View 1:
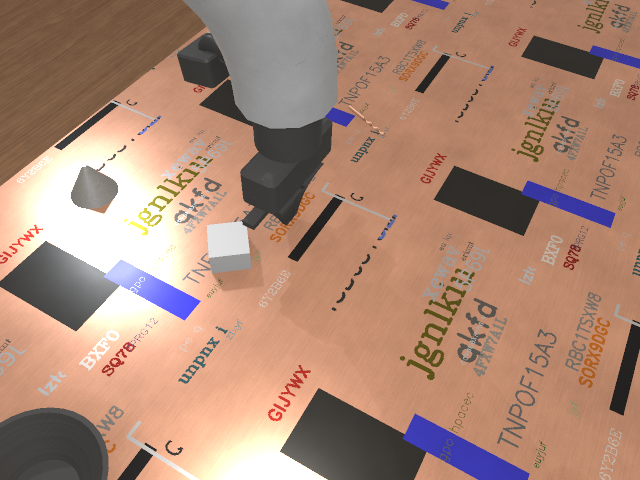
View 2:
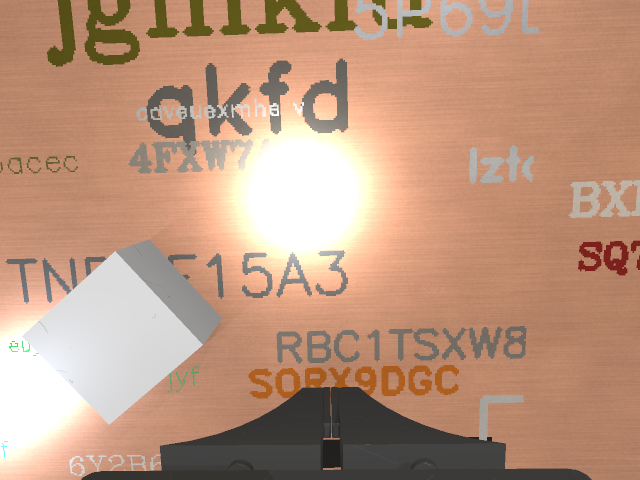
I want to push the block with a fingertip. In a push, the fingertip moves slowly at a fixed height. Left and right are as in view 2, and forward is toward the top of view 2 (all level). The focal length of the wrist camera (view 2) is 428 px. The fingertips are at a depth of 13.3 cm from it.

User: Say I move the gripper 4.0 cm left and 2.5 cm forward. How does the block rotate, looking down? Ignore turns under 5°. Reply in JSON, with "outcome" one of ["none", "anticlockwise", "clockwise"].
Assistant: {"outcome": "anticlockwise"}

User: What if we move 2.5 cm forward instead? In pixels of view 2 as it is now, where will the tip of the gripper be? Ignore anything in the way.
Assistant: (331, 315)
